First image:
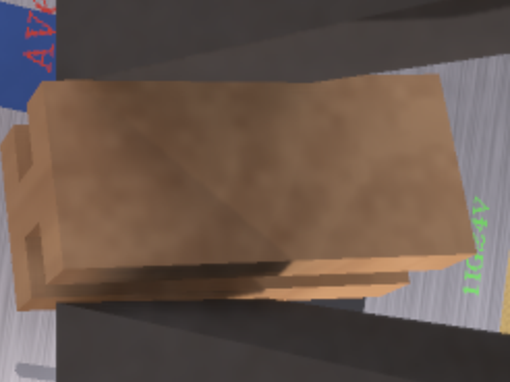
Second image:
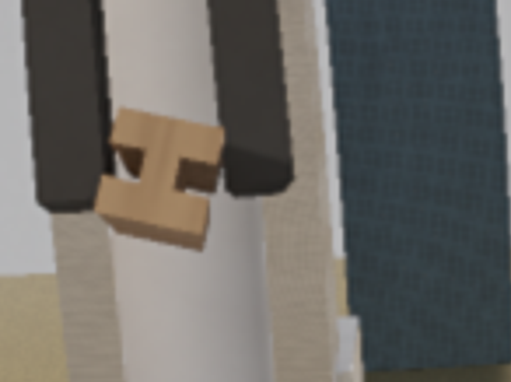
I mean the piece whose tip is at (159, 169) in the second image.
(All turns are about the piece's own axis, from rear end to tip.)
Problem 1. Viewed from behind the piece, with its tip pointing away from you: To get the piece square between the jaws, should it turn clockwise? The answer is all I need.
Yes
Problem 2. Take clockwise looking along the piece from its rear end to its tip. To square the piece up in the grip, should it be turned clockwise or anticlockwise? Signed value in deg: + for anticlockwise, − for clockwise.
-17
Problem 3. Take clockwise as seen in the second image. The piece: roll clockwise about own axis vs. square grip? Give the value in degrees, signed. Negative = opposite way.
17
